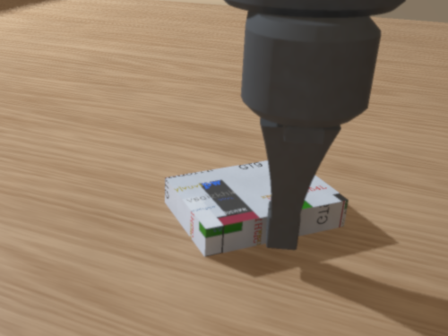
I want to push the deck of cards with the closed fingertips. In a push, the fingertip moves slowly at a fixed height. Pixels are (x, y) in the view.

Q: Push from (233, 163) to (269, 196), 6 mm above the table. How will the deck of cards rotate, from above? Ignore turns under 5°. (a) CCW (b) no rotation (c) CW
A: c
